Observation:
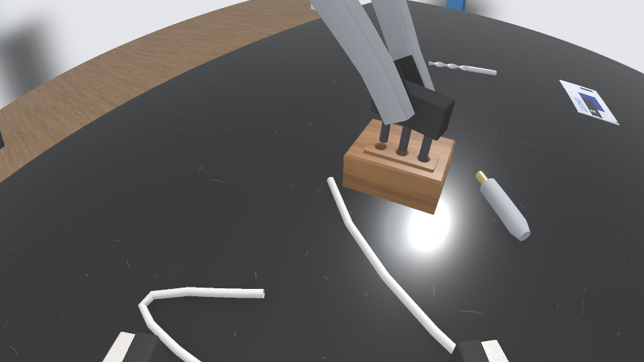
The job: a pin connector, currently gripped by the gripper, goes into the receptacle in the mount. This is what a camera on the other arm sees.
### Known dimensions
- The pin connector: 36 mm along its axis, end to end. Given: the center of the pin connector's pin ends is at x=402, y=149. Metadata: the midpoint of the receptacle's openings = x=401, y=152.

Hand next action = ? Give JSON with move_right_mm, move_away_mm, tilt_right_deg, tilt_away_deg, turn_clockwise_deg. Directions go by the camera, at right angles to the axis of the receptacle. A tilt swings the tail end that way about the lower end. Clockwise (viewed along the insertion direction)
{"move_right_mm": -0.2, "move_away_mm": -1.1, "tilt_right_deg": -3, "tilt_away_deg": 1, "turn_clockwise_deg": -12}
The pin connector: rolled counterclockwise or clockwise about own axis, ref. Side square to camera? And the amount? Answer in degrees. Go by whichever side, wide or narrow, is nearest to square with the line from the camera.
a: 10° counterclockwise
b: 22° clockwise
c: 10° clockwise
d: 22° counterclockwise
b
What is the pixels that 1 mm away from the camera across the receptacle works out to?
1.1
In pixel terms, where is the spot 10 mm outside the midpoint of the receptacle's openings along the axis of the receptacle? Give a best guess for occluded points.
x=404, y=136
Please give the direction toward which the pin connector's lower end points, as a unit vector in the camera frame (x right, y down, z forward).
[-0.03, 0.74, 0.67]
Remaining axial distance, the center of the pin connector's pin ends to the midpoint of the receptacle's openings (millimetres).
1.0 mm
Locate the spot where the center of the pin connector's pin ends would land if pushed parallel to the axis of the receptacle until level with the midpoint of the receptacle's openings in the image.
x=402, y=151
